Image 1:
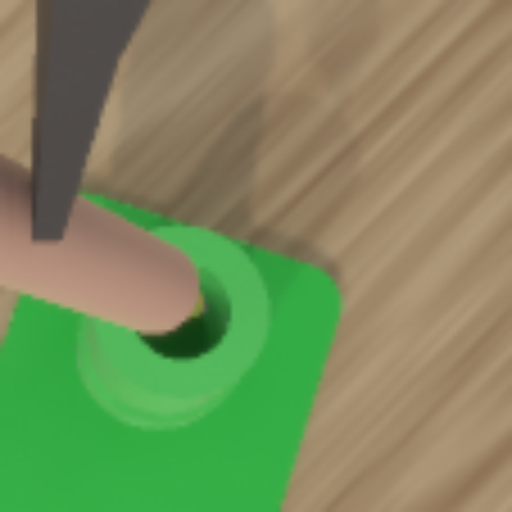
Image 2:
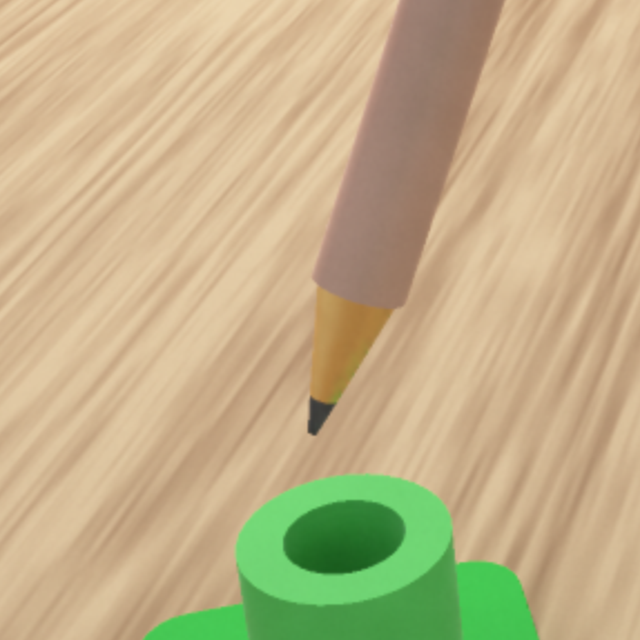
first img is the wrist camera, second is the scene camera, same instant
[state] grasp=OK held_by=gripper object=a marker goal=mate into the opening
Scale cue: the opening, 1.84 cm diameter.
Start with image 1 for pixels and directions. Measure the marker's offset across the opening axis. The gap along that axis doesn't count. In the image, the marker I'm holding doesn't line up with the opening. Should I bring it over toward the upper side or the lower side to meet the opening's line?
upper
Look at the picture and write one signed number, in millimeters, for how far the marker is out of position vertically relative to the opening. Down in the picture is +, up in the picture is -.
+3 mm
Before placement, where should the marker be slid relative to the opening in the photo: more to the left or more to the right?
It should be slid more to the left.
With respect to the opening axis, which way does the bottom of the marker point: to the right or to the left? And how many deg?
Right, 26 degrees
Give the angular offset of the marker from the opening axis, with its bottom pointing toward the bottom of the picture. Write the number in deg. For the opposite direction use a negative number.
0
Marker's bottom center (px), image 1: (203, 309)
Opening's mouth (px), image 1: (180, 310)
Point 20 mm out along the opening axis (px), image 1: (193, 290)
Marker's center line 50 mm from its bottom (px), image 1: (83, 257)
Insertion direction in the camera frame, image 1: [0.07, 0.20, 0.98]
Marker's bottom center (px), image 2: (312, 433)
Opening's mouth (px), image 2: (344, 536)
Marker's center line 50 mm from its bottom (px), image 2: (414, 116)
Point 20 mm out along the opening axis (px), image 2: (330, 424)
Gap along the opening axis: 18 mm
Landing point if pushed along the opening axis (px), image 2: (325, 531)
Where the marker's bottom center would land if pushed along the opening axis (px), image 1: (191, 325)
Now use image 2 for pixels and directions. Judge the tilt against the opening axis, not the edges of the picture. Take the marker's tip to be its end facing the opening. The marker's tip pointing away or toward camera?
toward
